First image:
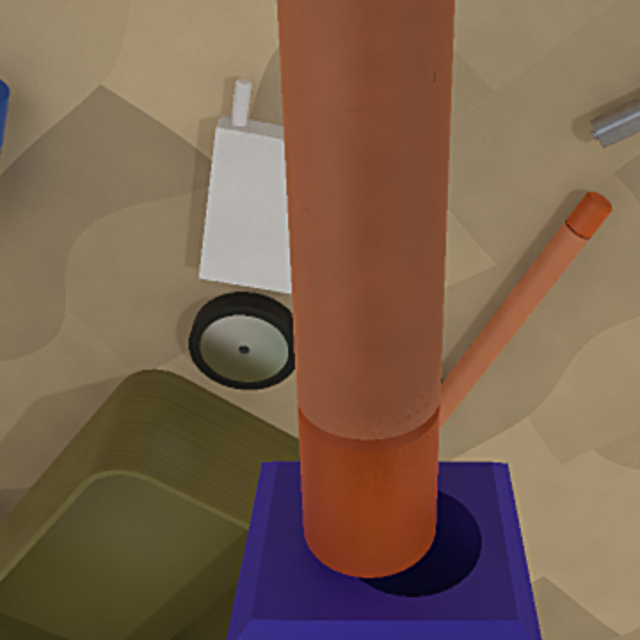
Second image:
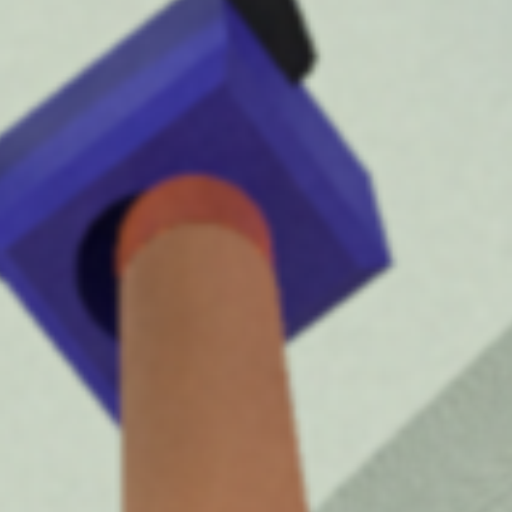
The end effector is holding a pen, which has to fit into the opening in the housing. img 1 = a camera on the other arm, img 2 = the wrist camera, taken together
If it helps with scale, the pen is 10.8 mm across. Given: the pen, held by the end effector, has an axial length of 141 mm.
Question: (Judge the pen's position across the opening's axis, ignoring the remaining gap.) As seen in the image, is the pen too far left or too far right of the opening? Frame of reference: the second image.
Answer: Too far right

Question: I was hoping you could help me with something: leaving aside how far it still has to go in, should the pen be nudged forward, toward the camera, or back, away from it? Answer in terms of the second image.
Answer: back

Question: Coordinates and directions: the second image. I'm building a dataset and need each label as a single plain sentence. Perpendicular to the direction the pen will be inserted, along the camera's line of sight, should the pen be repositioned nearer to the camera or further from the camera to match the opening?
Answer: It should be repositioned further from the camera.

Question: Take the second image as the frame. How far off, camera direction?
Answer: 1.6 mm too close to the camera.
